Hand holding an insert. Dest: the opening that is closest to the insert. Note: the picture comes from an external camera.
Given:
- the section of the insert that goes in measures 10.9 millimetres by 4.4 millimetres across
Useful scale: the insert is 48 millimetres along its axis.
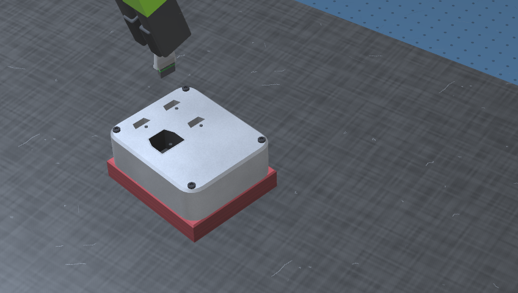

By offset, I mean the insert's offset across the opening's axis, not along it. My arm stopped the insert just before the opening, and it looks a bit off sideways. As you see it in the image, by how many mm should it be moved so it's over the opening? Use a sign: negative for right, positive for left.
-1.3 mm
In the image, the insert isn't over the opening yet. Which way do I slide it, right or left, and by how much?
Right, 1.3 mm
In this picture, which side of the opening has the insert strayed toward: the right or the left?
It has strayed toward the left.
